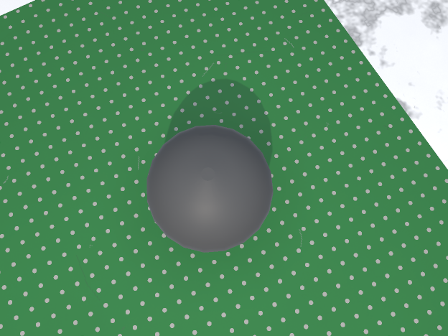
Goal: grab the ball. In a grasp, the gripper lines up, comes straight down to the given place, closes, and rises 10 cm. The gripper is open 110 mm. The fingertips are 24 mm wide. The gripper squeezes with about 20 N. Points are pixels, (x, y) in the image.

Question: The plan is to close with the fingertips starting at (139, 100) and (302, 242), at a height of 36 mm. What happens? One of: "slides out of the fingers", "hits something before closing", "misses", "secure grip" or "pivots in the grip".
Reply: secure grip
